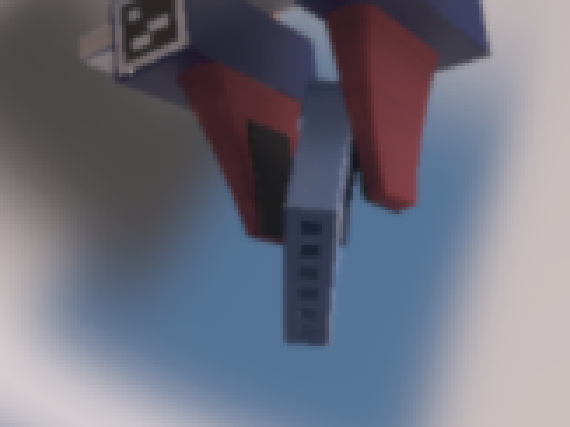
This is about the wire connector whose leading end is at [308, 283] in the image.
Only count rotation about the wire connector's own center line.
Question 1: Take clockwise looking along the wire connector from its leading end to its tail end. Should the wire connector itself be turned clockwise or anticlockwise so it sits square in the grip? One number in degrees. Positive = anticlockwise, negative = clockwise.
32
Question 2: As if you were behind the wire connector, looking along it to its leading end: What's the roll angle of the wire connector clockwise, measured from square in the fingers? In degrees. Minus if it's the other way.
-32
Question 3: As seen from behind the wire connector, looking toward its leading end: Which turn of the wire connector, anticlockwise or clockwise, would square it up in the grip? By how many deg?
32° clockwise
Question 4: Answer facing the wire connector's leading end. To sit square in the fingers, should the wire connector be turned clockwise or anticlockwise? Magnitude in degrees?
32° anticlockwise
